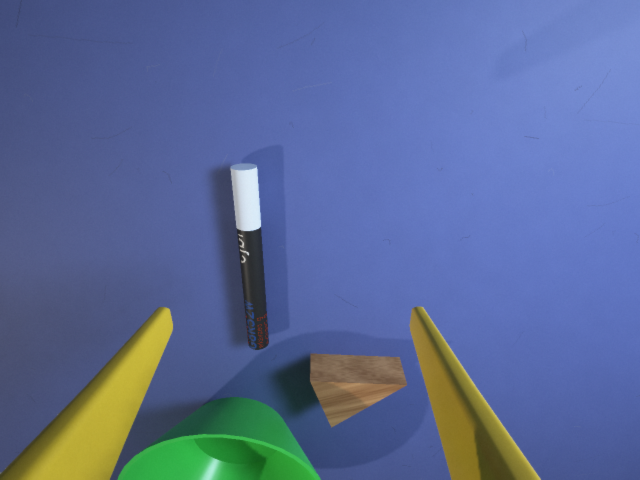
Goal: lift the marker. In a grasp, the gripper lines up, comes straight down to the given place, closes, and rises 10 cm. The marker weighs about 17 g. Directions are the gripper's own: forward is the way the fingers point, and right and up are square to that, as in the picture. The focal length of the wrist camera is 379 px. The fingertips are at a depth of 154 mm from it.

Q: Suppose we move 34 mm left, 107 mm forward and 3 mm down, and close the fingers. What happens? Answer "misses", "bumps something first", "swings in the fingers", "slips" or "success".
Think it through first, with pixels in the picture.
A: Open fingertips: (176, 220) and (322, 220)
Their height above the table: 7 mm
Way in: clear.
The fingers overlap it by 9 mm from their tips.
Width at the pads: 15 mm
Once gripped, the pads press on it head-on.
Weight: about 17 g
Center of mass: (252, 264), 32 mm horizontally from the middle of where it's gripped
The pads can hold that.
Answer: success

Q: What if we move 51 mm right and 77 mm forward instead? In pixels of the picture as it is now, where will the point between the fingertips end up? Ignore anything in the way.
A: (386, 236)

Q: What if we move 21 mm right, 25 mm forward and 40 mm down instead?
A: (336, 350)
